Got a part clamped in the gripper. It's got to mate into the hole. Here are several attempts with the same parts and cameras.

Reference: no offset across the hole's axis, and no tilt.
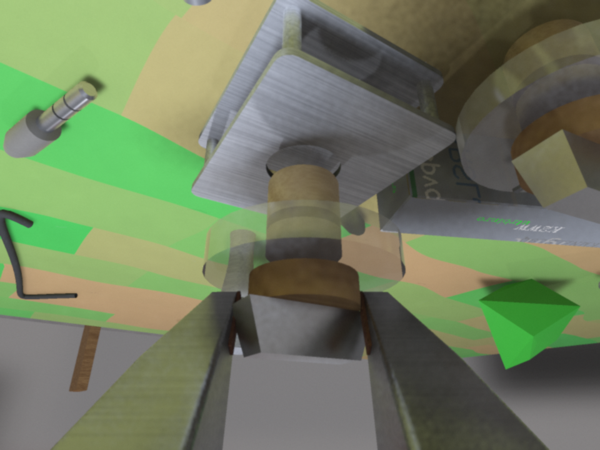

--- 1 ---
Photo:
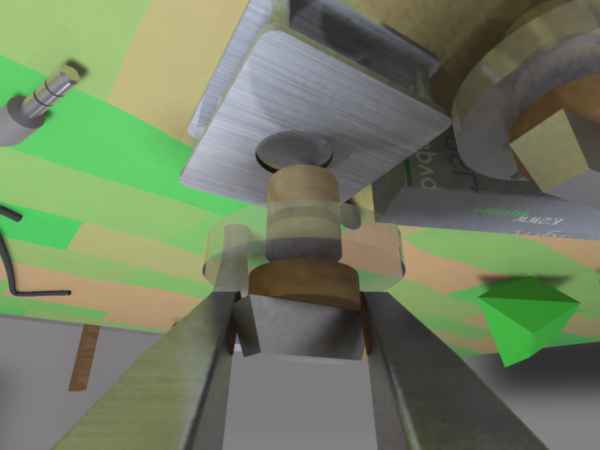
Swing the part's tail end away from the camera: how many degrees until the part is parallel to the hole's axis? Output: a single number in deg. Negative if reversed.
0
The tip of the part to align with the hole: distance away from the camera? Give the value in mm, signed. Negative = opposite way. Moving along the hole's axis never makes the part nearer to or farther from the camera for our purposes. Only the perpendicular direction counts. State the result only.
-5.6

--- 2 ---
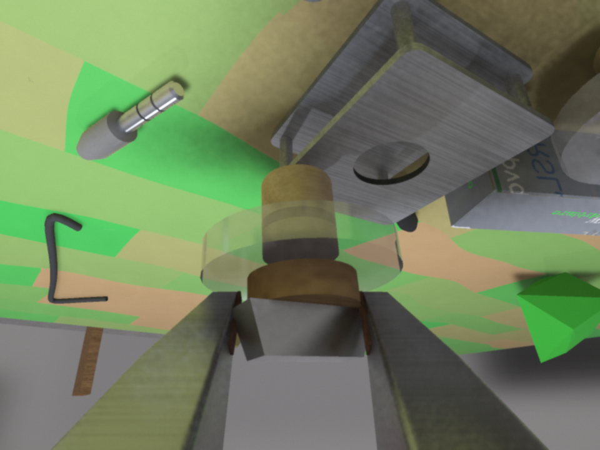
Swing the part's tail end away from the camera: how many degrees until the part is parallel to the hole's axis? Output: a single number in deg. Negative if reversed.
-1

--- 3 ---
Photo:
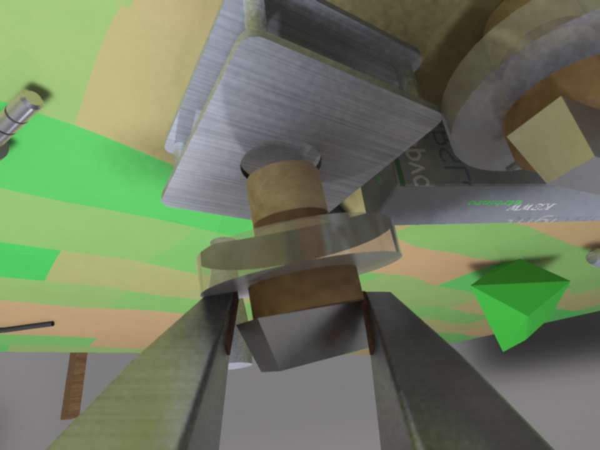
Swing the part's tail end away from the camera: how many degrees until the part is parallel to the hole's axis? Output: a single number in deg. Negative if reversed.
-11
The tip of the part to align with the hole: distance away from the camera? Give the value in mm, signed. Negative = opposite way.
-2.2

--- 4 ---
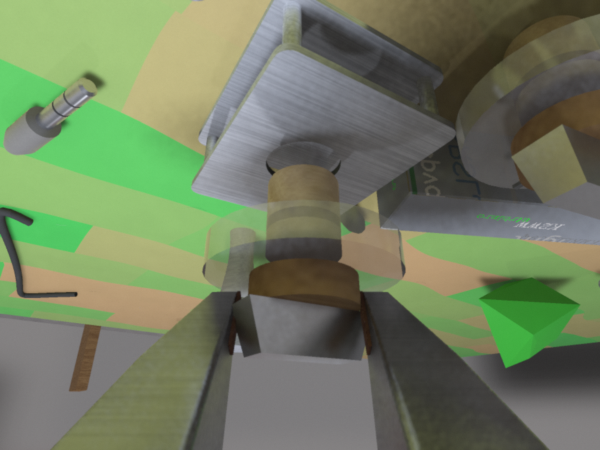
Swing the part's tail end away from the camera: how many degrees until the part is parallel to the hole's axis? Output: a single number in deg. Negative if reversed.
0
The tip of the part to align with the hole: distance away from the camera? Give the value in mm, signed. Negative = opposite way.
-0.4

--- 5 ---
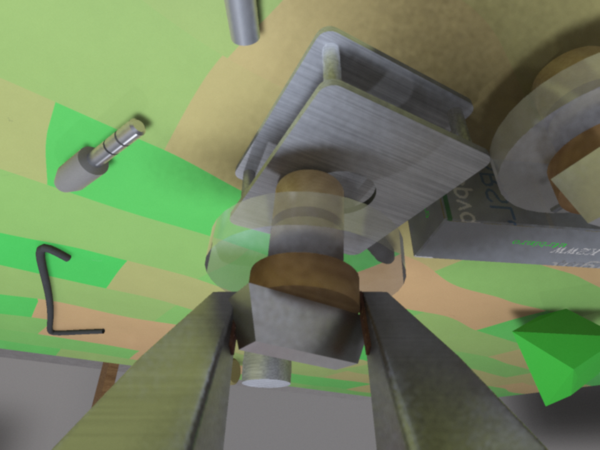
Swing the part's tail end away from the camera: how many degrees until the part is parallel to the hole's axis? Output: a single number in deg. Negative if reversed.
1
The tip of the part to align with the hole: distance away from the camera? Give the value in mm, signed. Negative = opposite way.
4.0

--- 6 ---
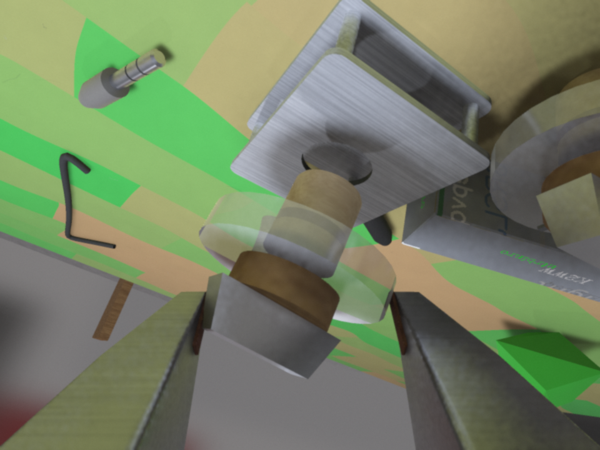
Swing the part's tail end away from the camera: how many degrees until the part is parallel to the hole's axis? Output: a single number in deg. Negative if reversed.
-1
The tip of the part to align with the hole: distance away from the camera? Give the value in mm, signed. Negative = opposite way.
4.1

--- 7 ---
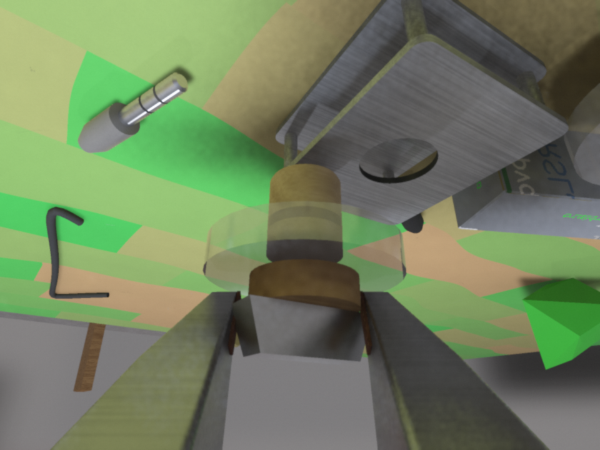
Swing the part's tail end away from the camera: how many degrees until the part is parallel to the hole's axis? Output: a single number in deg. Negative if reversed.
-1
